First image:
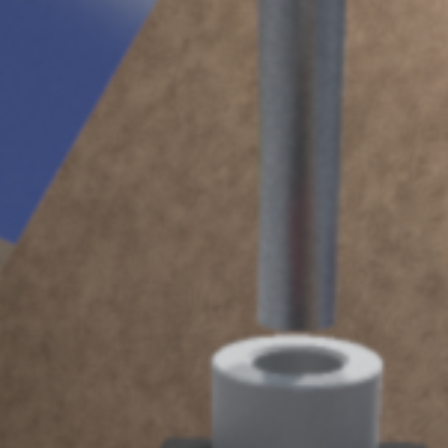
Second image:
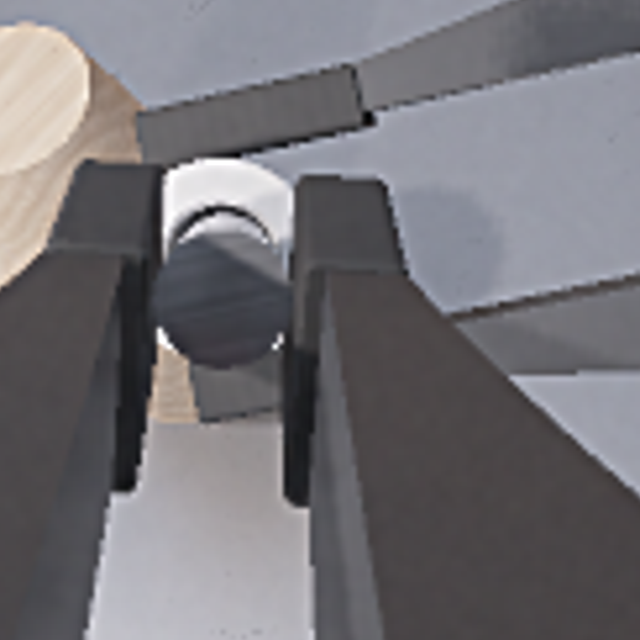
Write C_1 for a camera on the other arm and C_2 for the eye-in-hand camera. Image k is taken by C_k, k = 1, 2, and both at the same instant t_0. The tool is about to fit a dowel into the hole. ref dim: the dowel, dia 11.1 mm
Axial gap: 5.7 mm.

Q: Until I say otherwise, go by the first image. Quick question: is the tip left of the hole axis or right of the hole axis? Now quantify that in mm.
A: Left, 0.1 mm

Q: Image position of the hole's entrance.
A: (297, 359)

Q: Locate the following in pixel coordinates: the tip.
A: (297, 320)

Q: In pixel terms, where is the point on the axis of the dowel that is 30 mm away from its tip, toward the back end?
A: (301, 95)

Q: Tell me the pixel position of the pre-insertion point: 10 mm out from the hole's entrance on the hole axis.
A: (299, 289)

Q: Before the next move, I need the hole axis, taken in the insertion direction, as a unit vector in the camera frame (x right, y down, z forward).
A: [-0.01, 0.92, 0.39]

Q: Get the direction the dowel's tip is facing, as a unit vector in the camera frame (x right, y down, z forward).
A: [-0.01, 0.92, 0.39]

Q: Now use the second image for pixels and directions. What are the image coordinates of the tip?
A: (225, 262)

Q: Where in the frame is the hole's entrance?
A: (221, 261)

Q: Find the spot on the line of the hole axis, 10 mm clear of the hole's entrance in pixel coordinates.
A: (220, 263)

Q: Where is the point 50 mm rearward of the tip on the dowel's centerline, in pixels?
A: (223, 283)

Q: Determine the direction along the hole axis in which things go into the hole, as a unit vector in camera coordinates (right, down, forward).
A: [0.04, -0.02, 1.00]

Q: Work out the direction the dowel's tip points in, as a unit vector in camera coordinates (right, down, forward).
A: [0.04, -0.03, 1.00]

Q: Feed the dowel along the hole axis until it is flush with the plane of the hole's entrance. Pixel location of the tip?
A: (225, 261)

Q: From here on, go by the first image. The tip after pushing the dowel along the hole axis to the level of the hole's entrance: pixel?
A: (296, 360)
